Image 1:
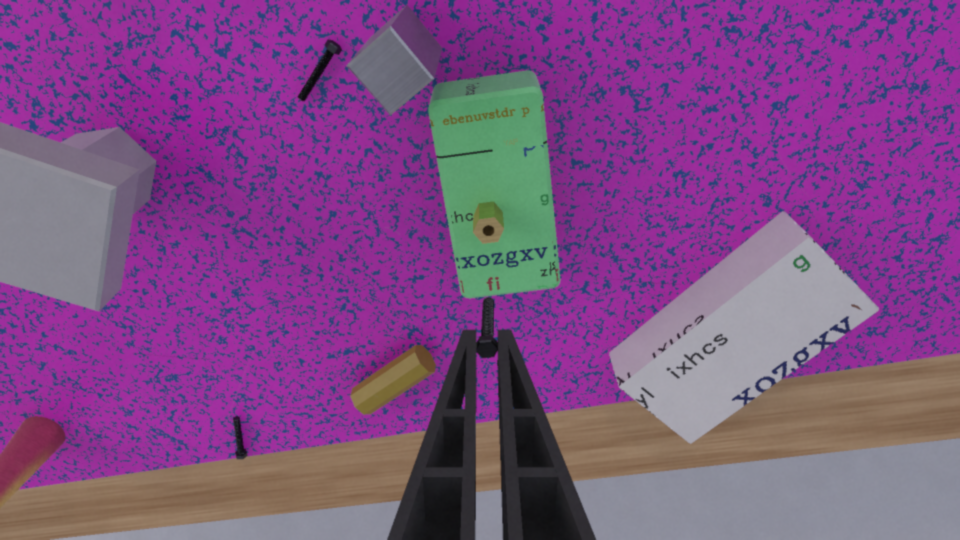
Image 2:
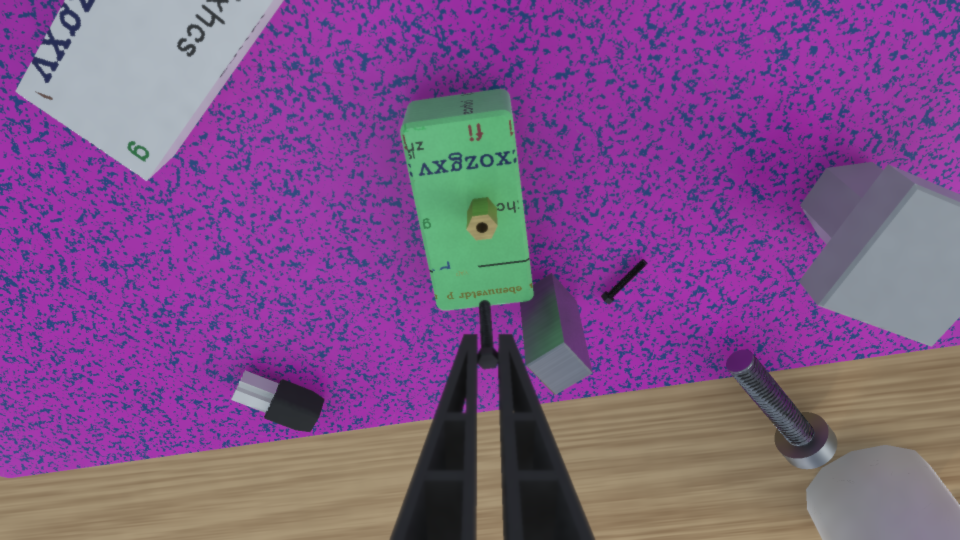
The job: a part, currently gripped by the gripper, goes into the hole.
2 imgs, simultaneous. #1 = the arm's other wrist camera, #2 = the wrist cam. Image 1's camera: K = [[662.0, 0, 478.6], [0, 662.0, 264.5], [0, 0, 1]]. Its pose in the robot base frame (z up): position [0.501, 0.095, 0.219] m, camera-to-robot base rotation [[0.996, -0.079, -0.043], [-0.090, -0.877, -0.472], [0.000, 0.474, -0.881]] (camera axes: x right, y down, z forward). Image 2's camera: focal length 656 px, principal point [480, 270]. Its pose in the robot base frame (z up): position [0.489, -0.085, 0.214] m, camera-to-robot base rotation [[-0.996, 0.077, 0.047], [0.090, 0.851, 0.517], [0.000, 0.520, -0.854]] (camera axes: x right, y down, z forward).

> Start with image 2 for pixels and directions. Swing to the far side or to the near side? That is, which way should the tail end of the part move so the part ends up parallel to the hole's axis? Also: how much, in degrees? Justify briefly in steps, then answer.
If it were straight, the part would be seen about 34° from end-on
It's seen about 36° from end-on
Its tail end leans 36 - 34 = 2° to the far side, so its tip points to the near side
Answer: Near side, 2°

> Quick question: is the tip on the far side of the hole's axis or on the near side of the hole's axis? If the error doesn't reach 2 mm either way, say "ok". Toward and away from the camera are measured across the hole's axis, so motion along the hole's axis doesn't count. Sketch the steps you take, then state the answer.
Image 2: tip at [484, 304], hole at [482, 227]
Image 1: tip at [488, 301], hole at [488, 230]
Let g be the gap along the axis, d the offset away from image 2's camera, and s the offset to the right in image 2
s ≈ 0.5 mm
In image 2 it looks 19.3 mm out along the axis: 0.46 g + 0.89 d = 19.3
In image 1 it looks 17.7 mm out along the axis: 0.43 g - 0.9 d - 0.02 s = 17.7
Solving: g = 41.6 mm, d = 0.2 mm
Answer: ok

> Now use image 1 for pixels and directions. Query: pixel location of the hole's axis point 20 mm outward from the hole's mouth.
[489, 261]

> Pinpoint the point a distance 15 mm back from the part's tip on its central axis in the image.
[487, 333]

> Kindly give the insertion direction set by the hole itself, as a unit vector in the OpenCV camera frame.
[0.00, -0.47, 0.88]

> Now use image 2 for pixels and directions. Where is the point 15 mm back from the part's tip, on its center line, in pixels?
[486, 342]

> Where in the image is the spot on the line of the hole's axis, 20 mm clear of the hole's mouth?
[482, 260]

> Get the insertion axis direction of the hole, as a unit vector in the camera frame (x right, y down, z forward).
[0.00, -0.52, 0.85]

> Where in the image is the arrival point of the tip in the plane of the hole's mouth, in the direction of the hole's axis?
[483, 227]

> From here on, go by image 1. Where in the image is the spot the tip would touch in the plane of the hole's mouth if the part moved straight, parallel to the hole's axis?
[486, 230]
